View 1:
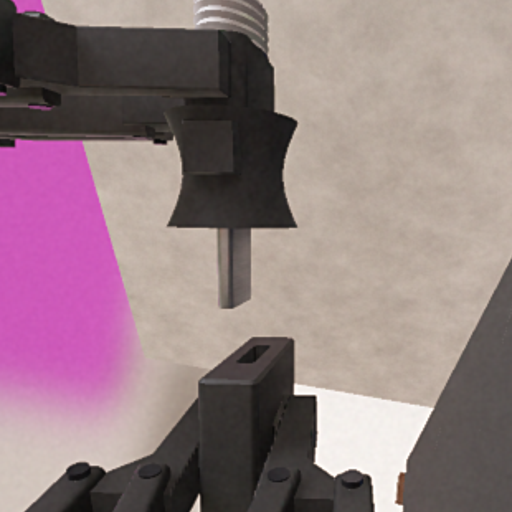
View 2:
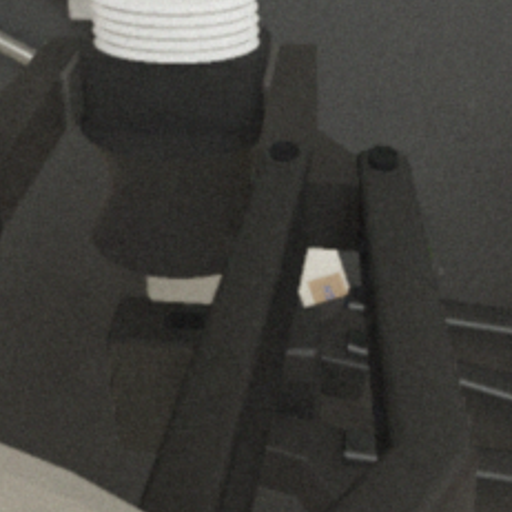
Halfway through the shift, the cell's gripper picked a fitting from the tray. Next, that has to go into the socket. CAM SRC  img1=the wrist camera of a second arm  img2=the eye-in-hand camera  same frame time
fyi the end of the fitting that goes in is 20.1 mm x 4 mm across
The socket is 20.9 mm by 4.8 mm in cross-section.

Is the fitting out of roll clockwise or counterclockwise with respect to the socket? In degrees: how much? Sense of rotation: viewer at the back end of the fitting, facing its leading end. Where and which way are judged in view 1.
0 deg
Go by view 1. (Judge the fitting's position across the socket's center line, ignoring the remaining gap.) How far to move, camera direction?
3 mm toward the camera.
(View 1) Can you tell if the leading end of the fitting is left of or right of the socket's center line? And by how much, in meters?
0.005 m left
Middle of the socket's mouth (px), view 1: (254, 353)
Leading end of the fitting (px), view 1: (235, 303)
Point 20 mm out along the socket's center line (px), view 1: (253, 277)
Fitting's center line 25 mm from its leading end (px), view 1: (234, 207)
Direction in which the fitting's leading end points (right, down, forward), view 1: [-0.01, 0.99, 0.10]
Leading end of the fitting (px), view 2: (193, 295)
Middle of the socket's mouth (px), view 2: (208, 322)
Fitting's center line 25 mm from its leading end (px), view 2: (187, 202)
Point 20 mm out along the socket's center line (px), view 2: (204, 252)
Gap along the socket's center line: 0.013 m
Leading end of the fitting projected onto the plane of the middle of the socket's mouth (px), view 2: (196, 340)
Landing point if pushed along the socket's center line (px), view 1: (236, 351)
